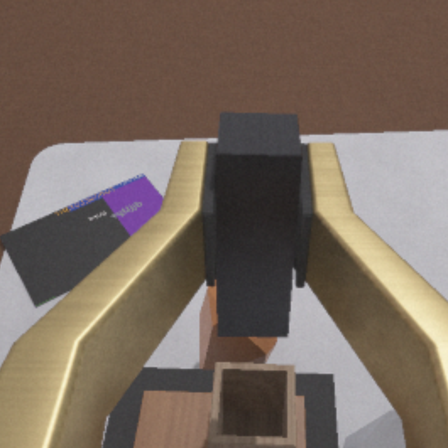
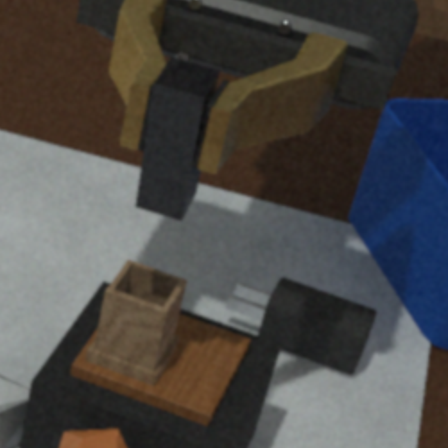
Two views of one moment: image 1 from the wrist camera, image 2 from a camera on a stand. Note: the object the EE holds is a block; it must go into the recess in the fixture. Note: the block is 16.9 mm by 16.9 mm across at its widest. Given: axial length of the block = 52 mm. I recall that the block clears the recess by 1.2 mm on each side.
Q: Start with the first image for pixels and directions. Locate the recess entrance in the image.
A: [253, 401]

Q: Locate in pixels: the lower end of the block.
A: [252, 310]

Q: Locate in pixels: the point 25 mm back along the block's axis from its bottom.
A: [255, 233]

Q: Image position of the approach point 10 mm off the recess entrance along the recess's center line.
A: [253, 384]

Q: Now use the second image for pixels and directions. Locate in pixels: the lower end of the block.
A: [166, 200]

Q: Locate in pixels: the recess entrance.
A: [147, 284]

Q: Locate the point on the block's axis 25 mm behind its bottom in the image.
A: [175, 143]

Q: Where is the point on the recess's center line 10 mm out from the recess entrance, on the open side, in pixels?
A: [152, 262]

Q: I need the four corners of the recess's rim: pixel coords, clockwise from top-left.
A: [131, 263], [180, 280], [163, 306], [113, 289]

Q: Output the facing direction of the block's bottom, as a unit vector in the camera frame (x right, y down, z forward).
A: [-0.04, 0.69, 0.73]

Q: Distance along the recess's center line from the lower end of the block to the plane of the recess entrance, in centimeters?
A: 3.92 cm

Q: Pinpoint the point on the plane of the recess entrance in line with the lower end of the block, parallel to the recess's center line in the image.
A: [145, 290]

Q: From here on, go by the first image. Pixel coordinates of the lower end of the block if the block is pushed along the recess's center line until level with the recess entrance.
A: [251, 388]

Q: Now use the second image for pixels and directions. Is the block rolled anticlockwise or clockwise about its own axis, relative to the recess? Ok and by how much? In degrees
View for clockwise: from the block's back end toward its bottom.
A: 2 deg anticlockwise

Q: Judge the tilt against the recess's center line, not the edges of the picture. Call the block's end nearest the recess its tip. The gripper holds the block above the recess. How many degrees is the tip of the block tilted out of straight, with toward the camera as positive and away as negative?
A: -9°

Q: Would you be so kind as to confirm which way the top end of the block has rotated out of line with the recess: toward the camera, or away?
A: Toward

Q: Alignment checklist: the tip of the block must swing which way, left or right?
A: left

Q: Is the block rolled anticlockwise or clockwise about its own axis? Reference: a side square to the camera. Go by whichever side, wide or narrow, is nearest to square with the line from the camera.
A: clockwise

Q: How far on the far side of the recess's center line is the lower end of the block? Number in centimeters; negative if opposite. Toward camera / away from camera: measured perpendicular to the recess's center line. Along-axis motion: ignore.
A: -0.38

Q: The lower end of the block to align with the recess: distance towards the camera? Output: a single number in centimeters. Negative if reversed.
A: -0.38

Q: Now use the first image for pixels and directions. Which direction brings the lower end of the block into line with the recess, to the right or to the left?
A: right

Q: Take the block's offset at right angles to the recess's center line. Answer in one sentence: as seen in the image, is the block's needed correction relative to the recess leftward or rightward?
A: Its needed correction is rightward.
